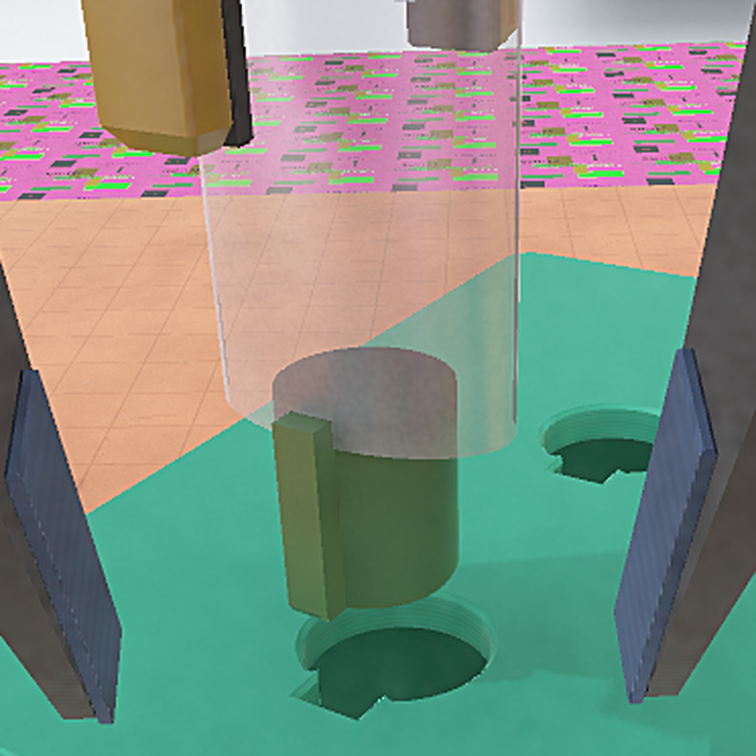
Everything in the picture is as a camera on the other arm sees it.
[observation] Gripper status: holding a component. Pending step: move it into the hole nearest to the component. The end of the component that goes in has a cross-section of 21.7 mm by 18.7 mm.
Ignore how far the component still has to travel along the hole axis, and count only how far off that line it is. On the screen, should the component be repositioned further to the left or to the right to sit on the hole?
It should be repositioned further to the right.
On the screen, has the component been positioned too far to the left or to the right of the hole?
It has been positioned too far to the left.
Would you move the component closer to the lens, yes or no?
Yes
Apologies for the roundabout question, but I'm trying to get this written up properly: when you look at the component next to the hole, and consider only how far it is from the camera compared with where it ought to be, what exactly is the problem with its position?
It's too far from the camera
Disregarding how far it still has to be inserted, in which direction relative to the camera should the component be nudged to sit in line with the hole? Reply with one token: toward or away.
toward
